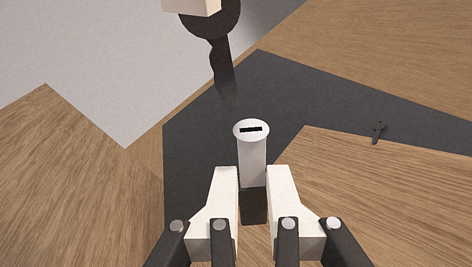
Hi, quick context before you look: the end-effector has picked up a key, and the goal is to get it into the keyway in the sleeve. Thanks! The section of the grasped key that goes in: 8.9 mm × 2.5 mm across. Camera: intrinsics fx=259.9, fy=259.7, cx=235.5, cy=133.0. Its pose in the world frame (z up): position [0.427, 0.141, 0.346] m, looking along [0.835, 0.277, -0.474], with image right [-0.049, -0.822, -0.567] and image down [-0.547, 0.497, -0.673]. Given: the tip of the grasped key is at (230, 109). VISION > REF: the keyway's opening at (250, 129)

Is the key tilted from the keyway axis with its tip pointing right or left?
Right

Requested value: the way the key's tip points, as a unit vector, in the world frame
[0.10, 0.42, -0.90]

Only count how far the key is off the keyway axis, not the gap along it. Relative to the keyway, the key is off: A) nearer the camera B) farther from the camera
B

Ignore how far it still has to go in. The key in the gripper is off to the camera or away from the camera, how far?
Away from the camera, 13.5 mm.

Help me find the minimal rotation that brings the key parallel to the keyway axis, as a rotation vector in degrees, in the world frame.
[6, -1, 0]

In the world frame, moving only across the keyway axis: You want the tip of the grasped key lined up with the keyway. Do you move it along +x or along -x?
-x

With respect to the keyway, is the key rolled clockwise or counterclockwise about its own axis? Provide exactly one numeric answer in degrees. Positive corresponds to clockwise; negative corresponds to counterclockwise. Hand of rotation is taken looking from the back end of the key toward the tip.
0
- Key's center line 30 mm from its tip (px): (216, 44)
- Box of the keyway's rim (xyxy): [239, 126, 262, 132]
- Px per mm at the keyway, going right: 2.5
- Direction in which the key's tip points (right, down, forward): [0.16, 0.76, 0.63]
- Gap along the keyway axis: 1.0 mm
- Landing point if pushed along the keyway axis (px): (231, 111)
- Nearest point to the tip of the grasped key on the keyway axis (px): (250, 127)
